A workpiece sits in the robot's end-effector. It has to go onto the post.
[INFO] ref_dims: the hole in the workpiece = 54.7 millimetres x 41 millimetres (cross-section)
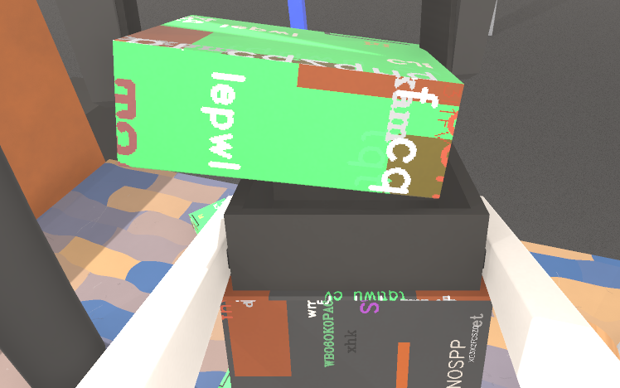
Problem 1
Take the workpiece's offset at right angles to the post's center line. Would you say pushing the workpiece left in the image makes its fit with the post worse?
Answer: Yes

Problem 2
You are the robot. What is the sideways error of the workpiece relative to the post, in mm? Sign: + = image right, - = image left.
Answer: -14.6 mm

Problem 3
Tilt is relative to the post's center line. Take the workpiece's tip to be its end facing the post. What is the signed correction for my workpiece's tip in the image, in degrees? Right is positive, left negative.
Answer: 8°

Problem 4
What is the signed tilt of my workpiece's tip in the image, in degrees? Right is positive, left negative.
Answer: -8°

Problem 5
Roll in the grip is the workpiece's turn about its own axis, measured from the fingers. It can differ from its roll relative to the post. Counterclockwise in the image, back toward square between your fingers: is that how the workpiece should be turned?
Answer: Yes

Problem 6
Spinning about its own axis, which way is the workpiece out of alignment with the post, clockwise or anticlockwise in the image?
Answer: It's out anticlockwise.

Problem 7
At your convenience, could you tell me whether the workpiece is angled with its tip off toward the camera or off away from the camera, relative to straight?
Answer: Toward
